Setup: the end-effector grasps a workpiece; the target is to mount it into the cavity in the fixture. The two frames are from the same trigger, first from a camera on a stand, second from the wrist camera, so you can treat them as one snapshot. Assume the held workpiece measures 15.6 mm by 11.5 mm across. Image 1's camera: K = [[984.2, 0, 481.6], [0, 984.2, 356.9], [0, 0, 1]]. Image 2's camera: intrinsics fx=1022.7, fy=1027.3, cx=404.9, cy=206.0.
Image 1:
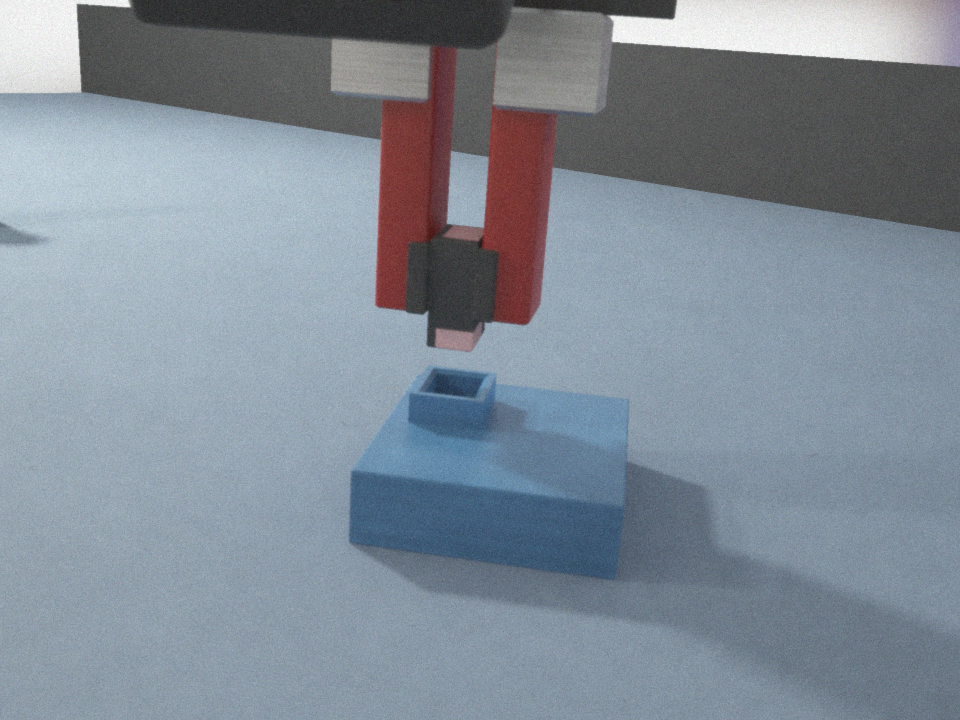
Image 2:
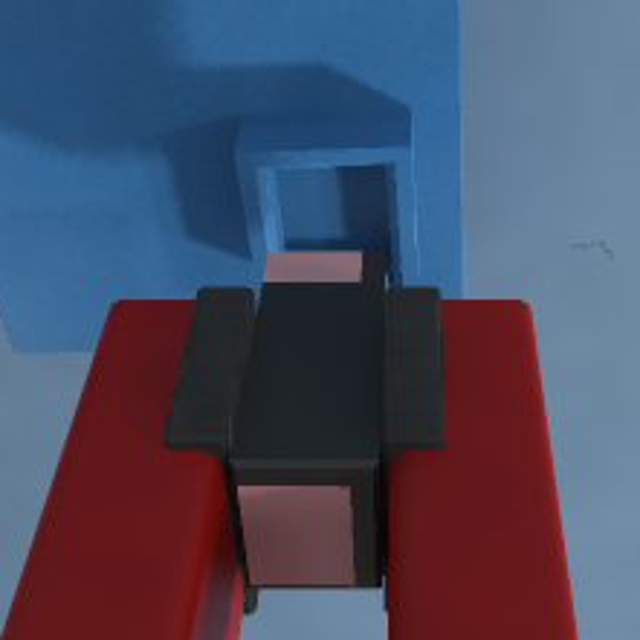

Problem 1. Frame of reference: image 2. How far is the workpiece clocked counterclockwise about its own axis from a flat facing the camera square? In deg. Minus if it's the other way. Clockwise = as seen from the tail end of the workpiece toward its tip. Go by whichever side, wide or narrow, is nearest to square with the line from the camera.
+7
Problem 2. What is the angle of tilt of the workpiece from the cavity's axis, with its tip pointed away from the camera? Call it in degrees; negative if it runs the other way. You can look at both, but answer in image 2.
+4
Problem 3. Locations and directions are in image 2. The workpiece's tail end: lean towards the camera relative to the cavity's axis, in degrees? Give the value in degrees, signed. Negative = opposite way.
+4
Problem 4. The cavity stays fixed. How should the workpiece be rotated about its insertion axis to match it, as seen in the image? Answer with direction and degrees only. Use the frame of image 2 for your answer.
counterclockwise 3 degrees
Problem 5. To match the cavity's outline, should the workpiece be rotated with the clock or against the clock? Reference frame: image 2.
against
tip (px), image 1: (456, 339)
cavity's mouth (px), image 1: (454, 382)
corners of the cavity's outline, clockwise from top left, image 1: (436, 369), (484, 375), (474, 396), (423, 390)
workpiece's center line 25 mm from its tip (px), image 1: (461, 244)
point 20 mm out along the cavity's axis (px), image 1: (459, 307)
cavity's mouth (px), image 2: (332, 234)
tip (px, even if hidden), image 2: (330, 309)
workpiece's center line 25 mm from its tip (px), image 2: (311, 503)
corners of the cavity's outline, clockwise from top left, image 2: (264, 174), (385, 170), (393, 289), (283, 293)
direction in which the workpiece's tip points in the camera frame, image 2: [0.00, -0.56, 0.83]
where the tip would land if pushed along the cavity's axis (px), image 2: (336, 239)
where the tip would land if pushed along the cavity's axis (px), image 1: (453, 381)
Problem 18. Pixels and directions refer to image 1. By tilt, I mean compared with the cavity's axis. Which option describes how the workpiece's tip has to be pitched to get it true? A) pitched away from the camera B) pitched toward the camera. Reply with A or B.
B
